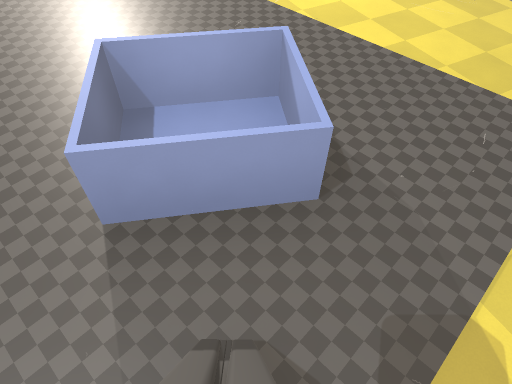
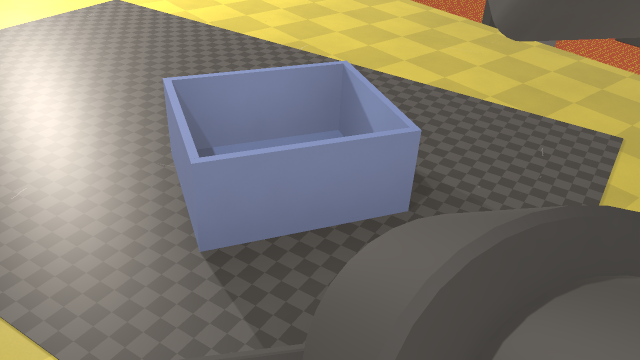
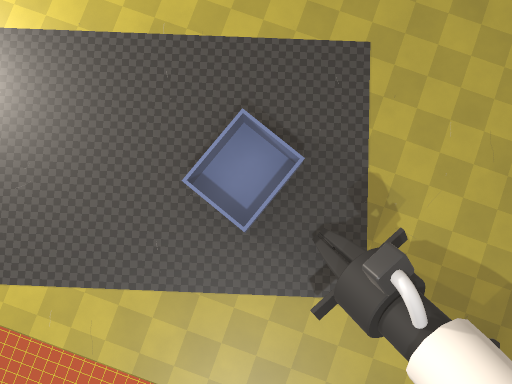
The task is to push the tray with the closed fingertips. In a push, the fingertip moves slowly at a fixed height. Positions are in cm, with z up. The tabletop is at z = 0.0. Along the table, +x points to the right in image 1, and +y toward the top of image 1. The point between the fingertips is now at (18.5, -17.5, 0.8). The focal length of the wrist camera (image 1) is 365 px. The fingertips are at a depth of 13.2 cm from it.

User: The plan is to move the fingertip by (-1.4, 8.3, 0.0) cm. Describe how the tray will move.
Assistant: It slides along with almost no turn.

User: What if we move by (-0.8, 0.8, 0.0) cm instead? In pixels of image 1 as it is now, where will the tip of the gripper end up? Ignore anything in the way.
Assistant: (207, 327)

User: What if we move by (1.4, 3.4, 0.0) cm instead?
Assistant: (264, 266)
